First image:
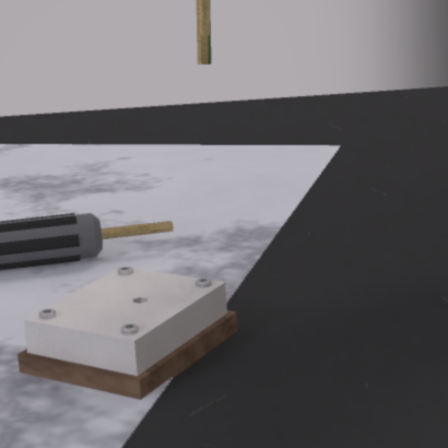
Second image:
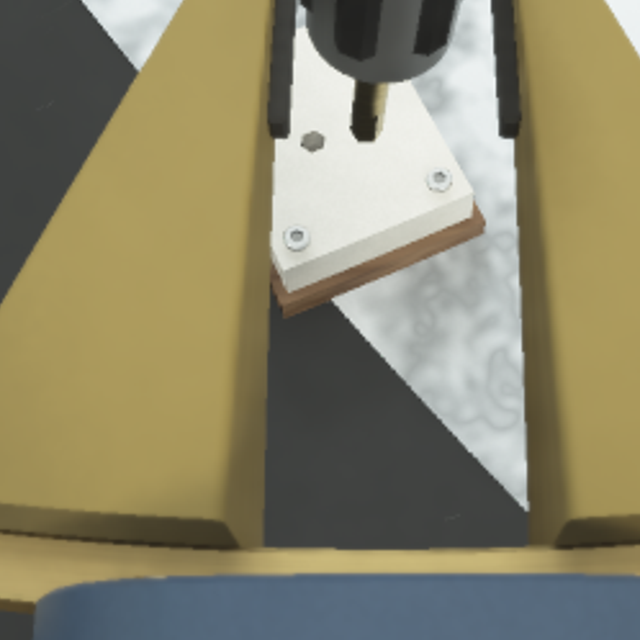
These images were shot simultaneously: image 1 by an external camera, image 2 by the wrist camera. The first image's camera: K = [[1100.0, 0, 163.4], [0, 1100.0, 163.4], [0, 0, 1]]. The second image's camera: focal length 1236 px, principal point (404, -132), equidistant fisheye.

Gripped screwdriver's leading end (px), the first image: (204, 64)
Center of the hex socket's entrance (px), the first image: (140, 300)
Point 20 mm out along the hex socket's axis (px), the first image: (135, 243)
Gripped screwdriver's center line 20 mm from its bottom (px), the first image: (203, 6)
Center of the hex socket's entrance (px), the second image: (313, 141)
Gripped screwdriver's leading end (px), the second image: (366, 130)
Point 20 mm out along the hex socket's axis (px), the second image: (306, 92)
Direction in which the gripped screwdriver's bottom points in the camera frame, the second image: [-0.08, 0.60, 0.79]
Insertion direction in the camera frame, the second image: [0.00, 0.68, 0.73]
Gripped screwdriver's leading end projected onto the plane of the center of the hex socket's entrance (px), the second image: (376, 315)
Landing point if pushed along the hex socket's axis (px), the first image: (216, 262)
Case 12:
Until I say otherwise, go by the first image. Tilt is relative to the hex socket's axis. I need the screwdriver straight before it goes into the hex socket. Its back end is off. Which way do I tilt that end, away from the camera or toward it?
Toward the camera.
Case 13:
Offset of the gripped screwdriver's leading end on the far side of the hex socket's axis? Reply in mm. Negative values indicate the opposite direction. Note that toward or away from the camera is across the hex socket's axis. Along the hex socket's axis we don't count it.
33.4
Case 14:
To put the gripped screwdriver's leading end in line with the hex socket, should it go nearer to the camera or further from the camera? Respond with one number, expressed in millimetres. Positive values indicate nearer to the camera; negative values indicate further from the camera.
33.4
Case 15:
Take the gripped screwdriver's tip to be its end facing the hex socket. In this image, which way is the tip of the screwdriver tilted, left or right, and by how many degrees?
Left, 3 degrees
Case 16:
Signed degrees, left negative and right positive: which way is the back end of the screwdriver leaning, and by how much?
+3°
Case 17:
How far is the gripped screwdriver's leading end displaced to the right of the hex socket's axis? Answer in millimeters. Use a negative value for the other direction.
27.6
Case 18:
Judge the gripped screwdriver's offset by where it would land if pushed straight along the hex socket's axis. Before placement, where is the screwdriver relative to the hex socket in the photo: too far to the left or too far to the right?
It's too far to the right.
